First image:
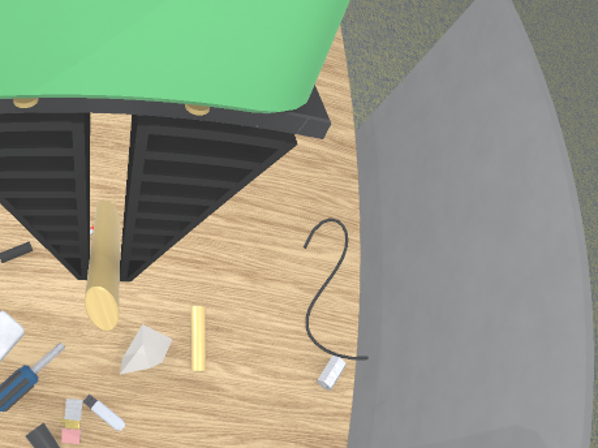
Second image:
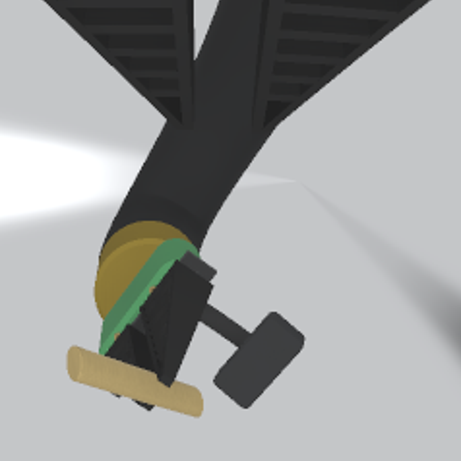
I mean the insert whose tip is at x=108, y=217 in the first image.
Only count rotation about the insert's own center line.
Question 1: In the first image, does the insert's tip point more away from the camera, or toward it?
Away
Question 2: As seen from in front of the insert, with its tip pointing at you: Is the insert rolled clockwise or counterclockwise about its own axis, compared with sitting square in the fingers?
Clockwise
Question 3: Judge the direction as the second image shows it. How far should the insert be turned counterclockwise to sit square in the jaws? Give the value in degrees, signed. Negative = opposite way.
19
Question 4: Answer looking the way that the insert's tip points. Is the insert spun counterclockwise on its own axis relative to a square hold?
Yes
